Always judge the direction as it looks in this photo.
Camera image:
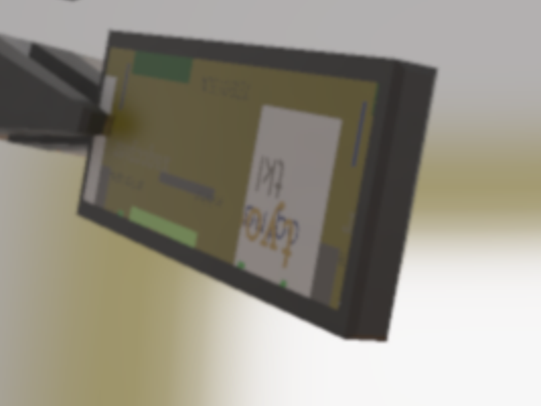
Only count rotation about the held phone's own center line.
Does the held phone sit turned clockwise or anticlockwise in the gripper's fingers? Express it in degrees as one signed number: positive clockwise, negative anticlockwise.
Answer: -4
